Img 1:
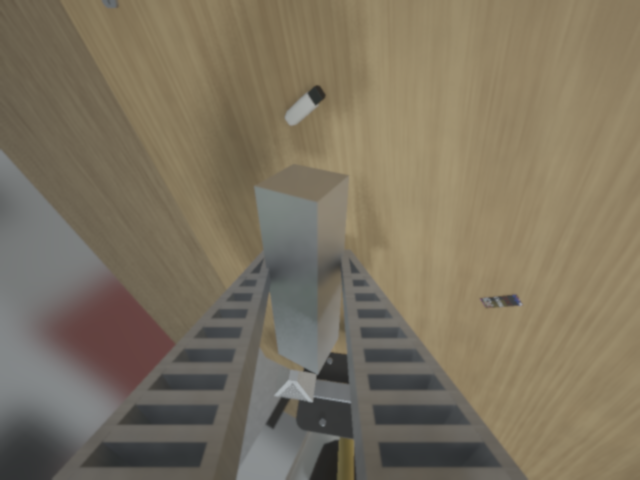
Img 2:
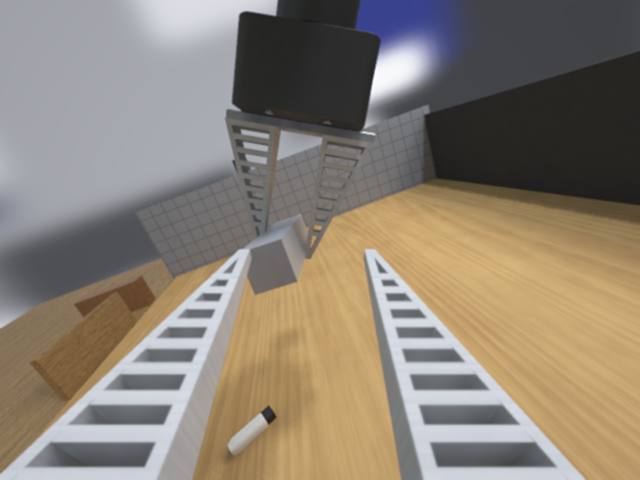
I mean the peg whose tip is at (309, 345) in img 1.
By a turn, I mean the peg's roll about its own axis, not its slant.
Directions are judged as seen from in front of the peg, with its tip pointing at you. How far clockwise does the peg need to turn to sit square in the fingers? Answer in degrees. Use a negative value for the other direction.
28.4
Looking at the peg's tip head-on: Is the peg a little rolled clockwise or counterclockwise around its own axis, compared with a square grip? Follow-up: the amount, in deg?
28.4 degrees counterclockwise
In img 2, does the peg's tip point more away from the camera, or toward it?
toward
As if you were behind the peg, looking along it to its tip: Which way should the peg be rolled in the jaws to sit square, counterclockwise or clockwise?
counterclockwise
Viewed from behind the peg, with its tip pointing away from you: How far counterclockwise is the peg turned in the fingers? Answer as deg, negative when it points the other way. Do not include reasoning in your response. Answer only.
-28.4
